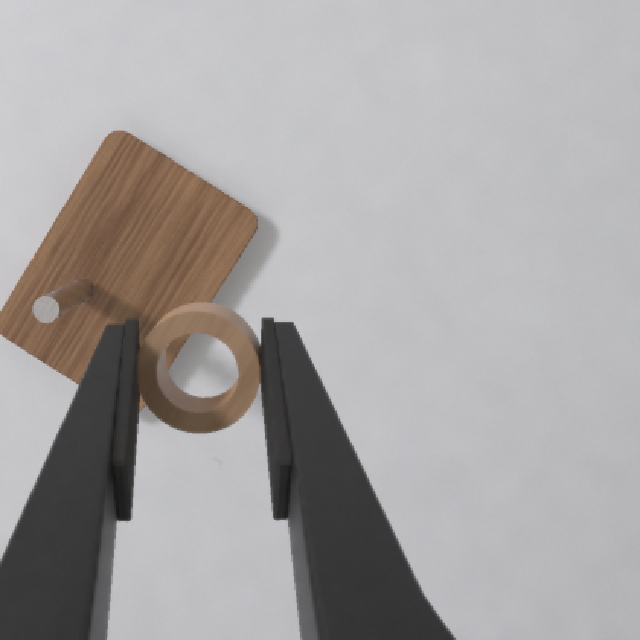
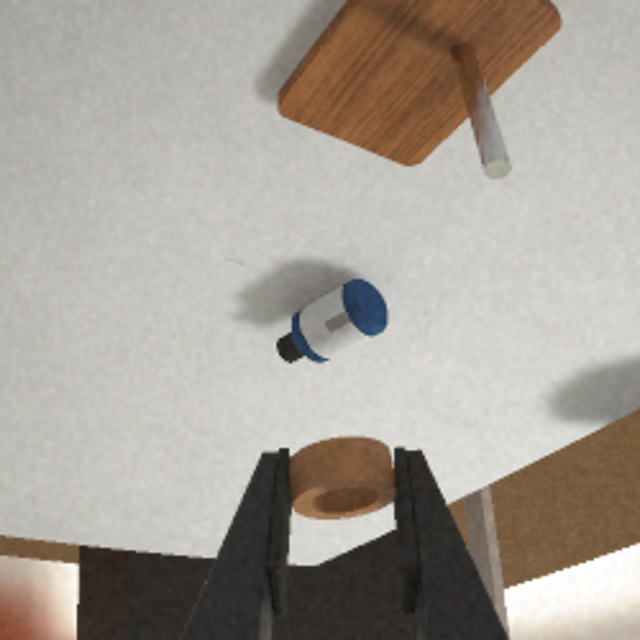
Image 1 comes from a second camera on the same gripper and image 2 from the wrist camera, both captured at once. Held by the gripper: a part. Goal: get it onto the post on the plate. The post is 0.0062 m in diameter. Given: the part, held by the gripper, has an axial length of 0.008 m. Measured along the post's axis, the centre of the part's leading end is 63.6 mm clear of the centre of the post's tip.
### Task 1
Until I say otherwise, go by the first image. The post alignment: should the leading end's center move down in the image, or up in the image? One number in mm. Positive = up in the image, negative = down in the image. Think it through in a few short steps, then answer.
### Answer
Leading end at (203, 359), post at (46, 309)
Gap along the axis ≈ 63.6 mm
Pushed straight on, it lands at (219, 305)
Its miss has a component of 5.4 px up in the image
Scale that way ≈ 4.42 px/mm
Offset = 5.4 / 4.42 = 1.2 mm
Answer: -1.2

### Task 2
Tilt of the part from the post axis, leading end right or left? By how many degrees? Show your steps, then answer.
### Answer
Leading end at (203, 359)
10 mm back along its center line: (195, 377)
If it were straight, that would be at (199, 373)
The difference has a component of 4.2 px left
At about 7.29 px/mm, that's 4.2 / 7.29 = 0.6 mm
Its tail end leans asin(0.6 / 10) = 3° that way, so its leading end points right
Answer: 3 deg right
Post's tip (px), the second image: (497, 169)
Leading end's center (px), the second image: (339, 458)
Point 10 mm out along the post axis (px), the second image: (507, 204)
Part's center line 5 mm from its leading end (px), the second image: (343, 485)
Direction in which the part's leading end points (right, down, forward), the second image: [-0.13, -0.87, 0.47]
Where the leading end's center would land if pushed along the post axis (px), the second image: (317, 179)

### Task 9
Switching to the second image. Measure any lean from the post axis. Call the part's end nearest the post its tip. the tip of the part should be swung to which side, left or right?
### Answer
right

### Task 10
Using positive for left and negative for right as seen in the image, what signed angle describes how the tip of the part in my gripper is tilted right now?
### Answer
4°
